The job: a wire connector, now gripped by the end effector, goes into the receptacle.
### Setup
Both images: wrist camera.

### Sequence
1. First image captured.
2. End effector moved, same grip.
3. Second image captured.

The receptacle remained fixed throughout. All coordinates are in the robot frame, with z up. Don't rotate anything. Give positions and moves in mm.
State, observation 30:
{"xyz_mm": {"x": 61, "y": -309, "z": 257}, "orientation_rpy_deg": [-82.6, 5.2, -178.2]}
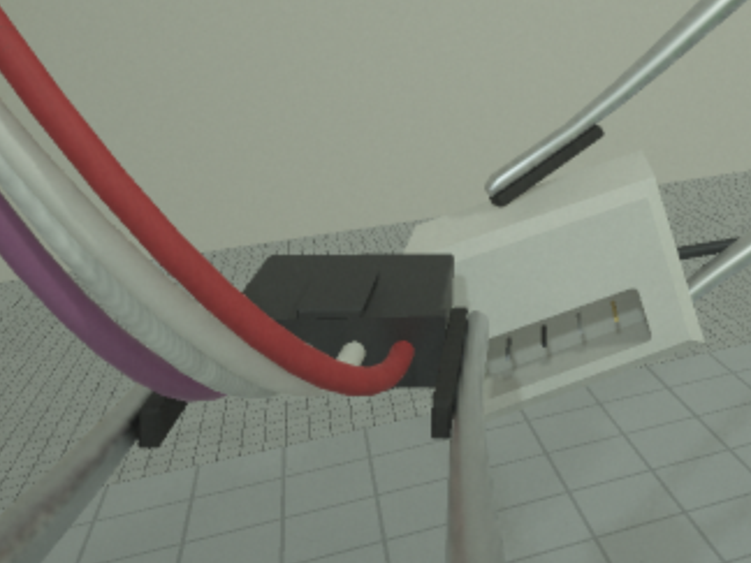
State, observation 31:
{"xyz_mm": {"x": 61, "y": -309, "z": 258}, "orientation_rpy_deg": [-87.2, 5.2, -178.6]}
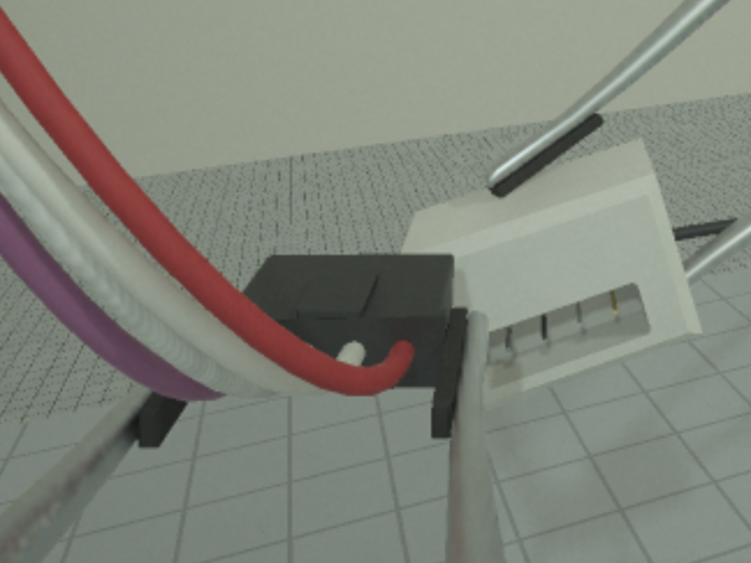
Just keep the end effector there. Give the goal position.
{"x": 61, "y": -309, "z": 258}
